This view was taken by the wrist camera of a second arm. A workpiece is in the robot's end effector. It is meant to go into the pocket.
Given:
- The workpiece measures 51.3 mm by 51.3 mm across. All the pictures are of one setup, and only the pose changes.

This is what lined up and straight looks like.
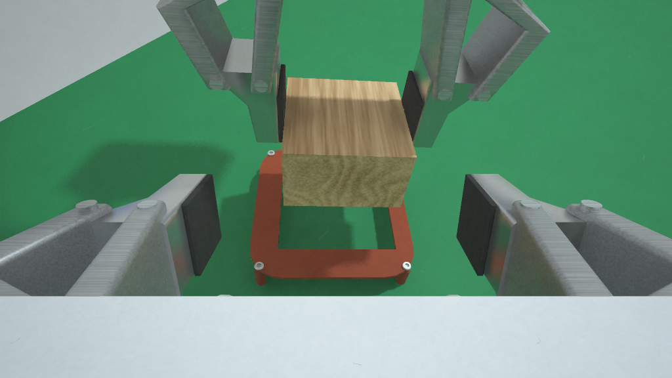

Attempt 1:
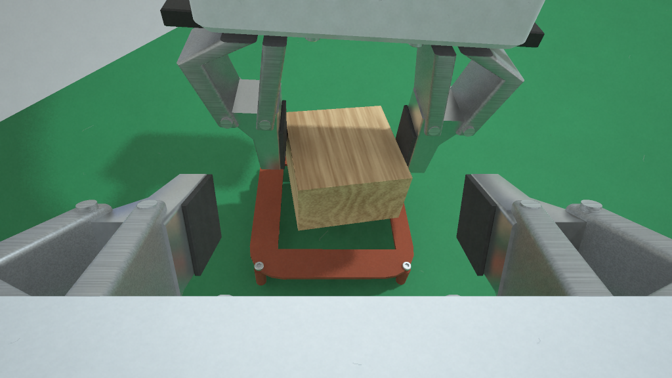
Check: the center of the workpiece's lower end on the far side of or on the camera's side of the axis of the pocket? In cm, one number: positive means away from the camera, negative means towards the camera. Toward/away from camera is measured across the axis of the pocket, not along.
0.68

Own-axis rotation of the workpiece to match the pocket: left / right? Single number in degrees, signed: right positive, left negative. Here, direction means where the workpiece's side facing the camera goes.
-9

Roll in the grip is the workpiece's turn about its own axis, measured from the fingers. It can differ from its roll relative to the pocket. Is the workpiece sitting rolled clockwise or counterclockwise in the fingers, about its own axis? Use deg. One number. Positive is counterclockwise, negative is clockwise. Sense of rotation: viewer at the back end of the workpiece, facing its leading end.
9

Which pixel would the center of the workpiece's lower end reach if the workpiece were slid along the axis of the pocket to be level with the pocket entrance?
(337, 193)

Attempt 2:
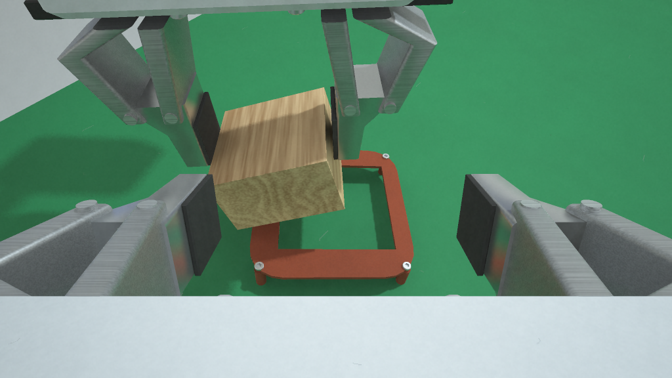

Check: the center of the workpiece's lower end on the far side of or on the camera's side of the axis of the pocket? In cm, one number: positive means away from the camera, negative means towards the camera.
-0.03

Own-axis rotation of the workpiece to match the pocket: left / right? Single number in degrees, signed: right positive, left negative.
0

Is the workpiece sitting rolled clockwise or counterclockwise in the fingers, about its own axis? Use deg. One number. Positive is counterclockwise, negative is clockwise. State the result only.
0

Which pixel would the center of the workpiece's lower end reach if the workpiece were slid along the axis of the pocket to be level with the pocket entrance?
(292, 201)

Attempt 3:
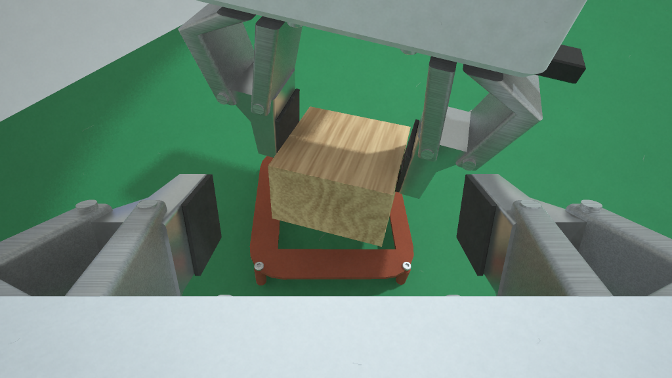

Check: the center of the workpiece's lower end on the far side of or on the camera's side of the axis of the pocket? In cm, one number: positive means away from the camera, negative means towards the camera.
-0.74

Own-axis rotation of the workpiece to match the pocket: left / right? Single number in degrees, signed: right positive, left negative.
19

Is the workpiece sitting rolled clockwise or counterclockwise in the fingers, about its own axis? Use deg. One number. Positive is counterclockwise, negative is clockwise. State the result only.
0

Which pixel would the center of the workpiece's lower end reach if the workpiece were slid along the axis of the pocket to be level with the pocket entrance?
(338, 214)

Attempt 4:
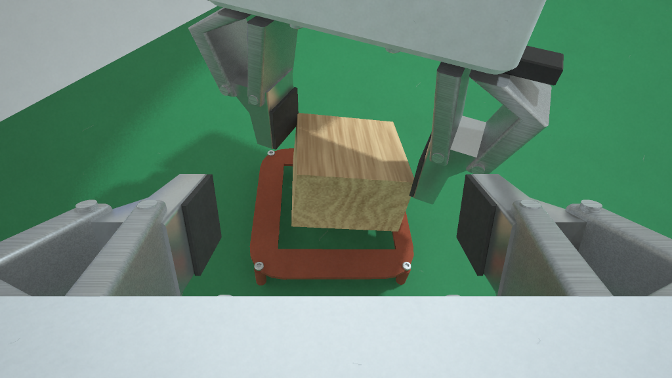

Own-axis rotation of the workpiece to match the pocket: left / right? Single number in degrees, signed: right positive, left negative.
-1

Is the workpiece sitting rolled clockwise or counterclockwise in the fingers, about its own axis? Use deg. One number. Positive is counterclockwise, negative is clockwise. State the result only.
28

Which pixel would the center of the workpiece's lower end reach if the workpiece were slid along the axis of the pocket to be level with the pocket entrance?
(340, 203)

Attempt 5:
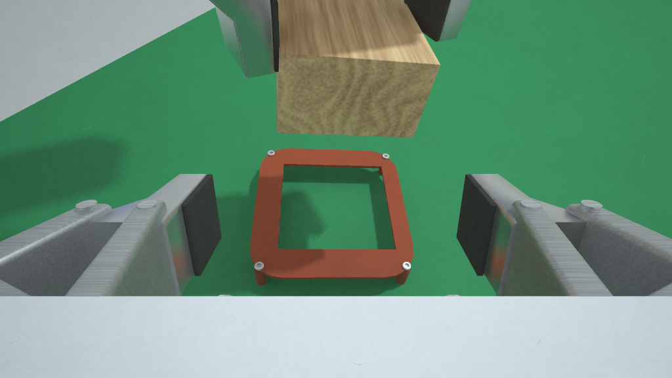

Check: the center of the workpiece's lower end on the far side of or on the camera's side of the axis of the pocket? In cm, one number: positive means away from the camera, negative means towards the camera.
0.33

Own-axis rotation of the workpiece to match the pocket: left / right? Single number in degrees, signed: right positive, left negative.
-4

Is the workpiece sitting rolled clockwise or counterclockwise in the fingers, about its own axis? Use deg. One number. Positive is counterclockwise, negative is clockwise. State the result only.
-21

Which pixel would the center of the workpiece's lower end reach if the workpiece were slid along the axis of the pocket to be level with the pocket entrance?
(329, 197)

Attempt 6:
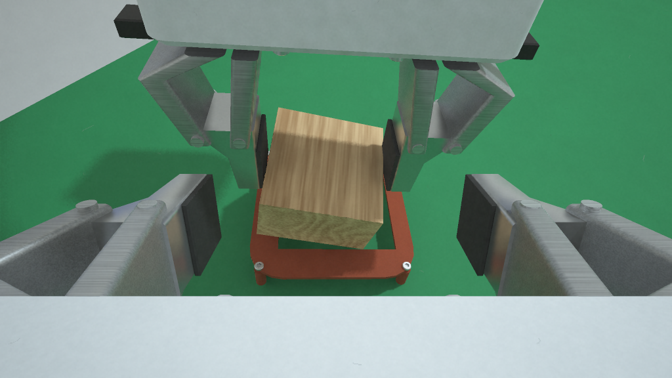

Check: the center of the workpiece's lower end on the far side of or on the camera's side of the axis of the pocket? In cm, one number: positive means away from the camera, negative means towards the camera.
-0.45

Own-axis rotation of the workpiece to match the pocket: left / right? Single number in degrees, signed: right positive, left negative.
5

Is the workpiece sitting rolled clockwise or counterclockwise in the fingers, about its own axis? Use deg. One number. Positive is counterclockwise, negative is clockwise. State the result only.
-5

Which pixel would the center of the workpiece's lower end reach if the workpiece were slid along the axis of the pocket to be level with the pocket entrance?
(315, 207)

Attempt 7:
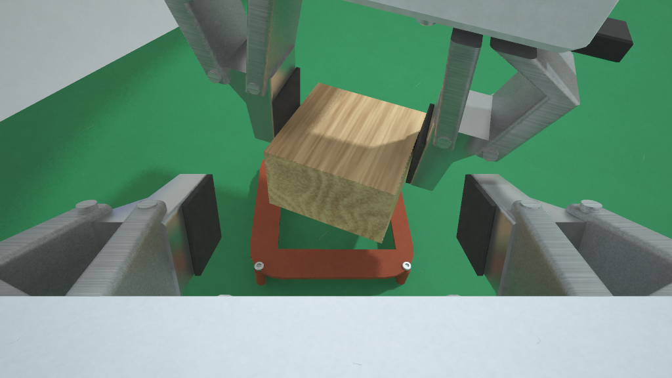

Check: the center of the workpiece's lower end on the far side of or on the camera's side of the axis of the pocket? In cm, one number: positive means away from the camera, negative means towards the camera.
-1.02

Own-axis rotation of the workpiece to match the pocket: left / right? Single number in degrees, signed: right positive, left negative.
24

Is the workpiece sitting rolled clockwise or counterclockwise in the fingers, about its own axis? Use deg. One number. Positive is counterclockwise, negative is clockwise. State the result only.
-4

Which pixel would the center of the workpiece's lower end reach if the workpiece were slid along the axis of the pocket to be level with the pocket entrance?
(339, 218)
